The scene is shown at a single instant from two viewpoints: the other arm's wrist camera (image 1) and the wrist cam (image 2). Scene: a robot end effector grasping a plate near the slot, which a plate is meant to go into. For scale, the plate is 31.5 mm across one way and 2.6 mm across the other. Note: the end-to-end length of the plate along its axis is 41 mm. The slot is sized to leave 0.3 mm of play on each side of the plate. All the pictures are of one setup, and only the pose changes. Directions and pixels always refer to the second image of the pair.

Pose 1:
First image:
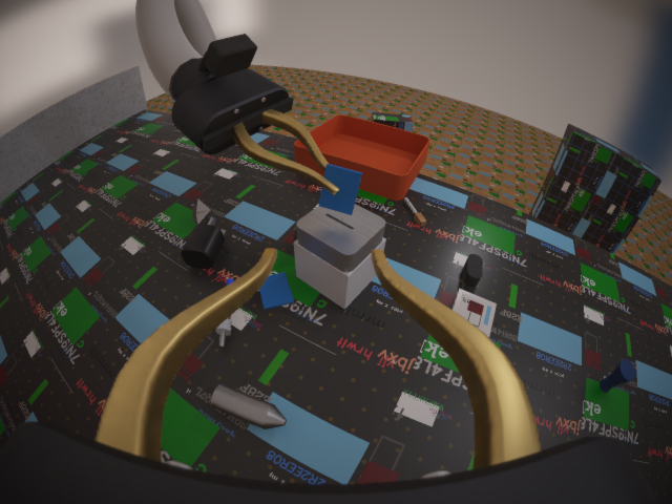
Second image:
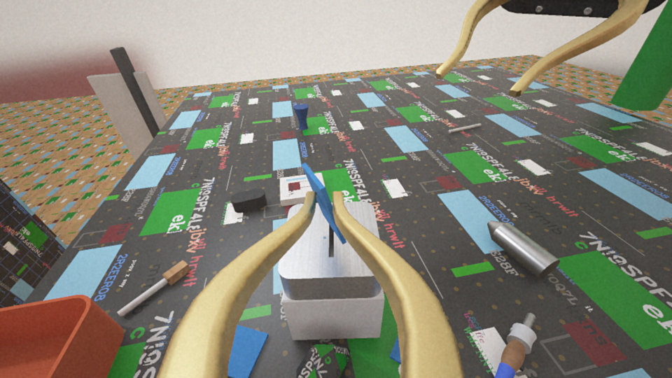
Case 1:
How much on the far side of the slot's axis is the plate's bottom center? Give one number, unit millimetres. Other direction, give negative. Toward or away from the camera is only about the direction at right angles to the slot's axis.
-3.9
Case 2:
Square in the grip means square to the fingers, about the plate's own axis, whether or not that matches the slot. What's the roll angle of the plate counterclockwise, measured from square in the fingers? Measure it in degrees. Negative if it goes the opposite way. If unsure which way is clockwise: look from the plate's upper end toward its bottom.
24
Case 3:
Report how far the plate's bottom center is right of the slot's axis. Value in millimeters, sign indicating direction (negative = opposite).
2.1
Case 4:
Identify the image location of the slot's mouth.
[331, 237]
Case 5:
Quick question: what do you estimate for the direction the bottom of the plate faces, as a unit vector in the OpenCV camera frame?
[0.28, 0.77, 0.58]

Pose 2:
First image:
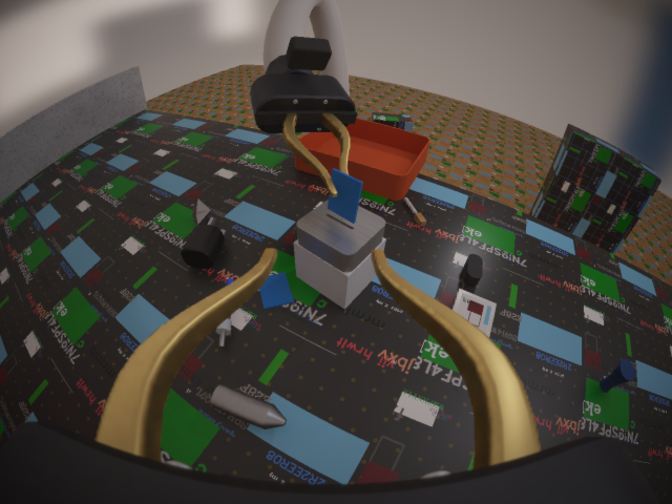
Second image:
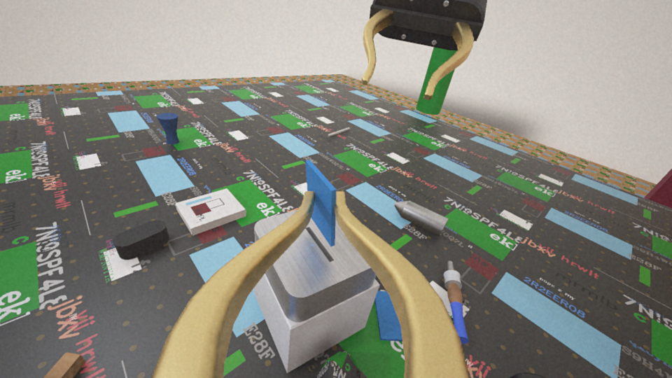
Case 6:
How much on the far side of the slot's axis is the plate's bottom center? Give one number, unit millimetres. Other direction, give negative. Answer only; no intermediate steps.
3.1
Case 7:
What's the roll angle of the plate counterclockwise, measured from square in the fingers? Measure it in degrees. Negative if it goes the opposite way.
28
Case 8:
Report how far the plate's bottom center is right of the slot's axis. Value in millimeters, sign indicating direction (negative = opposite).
0.0
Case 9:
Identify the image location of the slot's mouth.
[318, 243]
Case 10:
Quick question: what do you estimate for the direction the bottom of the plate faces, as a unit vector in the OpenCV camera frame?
[-0.02, 0.79, 0.61]

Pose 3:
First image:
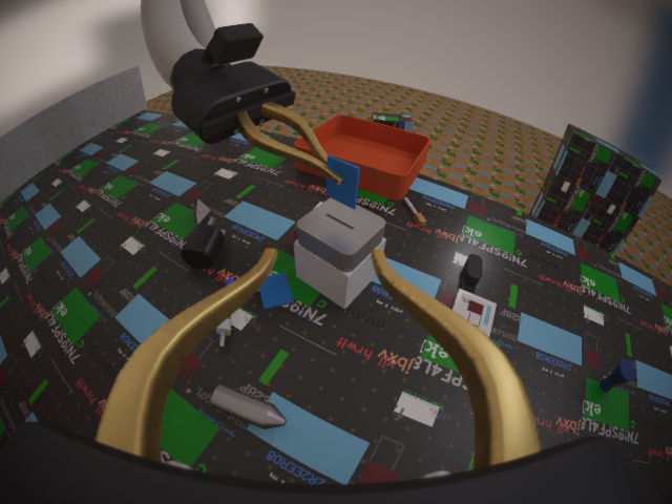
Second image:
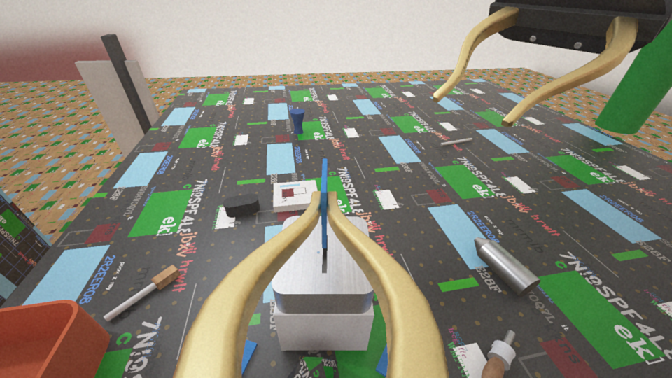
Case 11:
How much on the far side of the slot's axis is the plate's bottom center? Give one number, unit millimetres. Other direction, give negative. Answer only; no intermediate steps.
0.0
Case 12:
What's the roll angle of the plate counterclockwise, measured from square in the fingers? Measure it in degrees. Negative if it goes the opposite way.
0
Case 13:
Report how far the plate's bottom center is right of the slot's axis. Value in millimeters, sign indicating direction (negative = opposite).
0.0
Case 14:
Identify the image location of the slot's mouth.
[324, 252]
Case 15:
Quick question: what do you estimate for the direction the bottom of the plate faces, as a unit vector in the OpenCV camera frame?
[-0.02, 0.79, 0.61]

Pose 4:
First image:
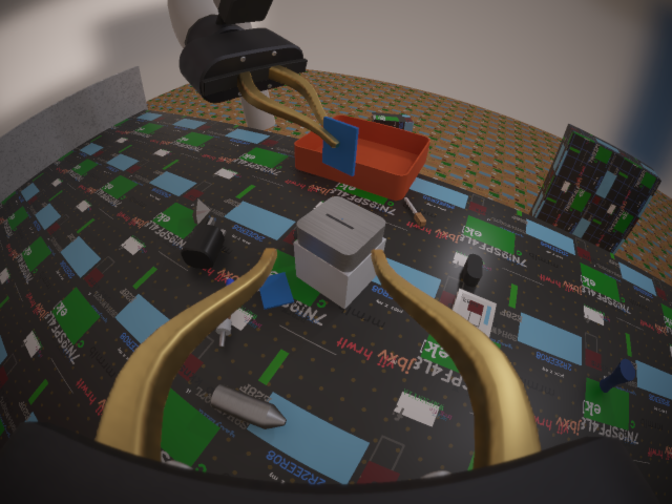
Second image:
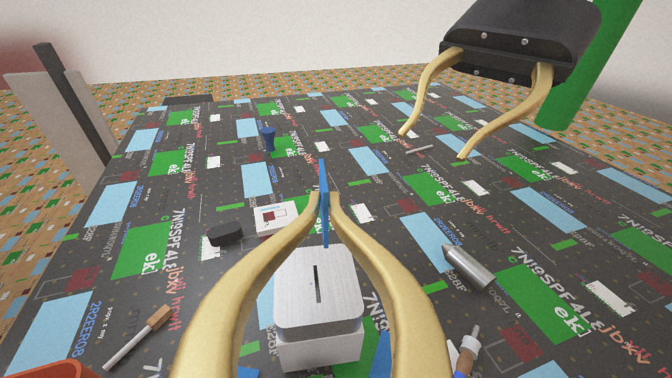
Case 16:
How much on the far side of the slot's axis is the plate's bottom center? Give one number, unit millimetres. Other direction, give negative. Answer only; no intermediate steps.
-0.4
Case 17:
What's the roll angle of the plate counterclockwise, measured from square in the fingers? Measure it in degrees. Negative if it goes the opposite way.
6
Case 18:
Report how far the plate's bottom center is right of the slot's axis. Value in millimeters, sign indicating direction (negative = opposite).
5.5
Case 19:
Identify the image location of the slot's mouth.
[316, 282]
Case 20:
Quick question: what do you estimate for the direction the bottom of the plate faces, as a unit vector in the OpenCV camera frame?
[-0.02, 0.79, 0.61]
